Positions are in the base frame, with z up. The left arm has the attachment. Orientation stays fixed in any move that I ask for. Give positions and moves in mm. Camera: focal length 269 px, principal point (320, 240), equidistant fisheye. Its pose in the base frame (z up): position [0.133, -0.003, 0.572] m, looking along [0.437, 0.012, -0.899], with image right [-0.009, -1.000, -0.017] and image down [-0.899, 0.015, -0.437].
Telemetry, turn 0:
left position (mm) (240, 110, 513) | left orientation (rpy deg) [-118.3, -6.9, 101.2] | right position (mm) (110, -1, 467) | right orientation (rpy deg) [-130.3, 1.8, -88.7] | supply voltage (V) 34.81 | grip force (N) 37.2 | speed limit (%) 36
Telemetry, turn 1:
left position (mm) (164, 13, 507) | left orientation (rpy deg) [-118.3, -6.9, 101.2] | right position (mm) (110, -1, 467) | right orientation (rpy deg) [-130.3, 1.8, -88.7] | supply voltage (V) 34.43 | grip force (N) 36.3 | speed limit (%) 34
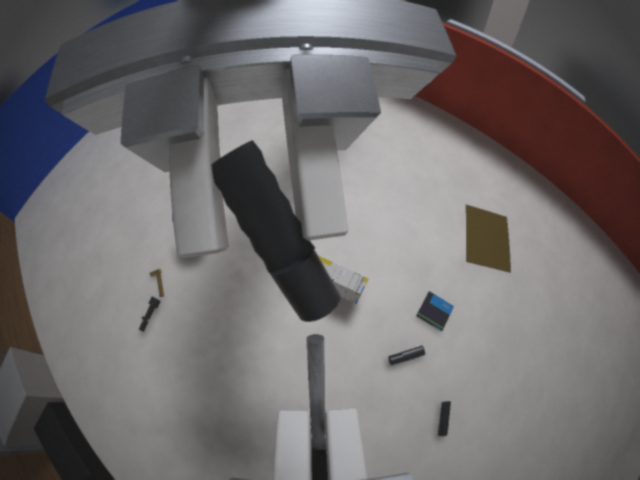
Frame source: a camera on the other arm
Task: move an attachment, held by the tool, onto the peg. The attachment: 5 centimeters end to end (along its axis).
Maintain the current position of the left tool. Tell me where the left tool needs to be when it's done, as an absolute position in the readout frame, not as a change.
(164, 13, 507)

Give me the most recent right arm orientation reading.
[-130.3, 1.8, -88.7]

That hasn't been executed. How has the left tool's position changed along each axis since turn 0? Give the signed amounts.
(-76, -97, -6)
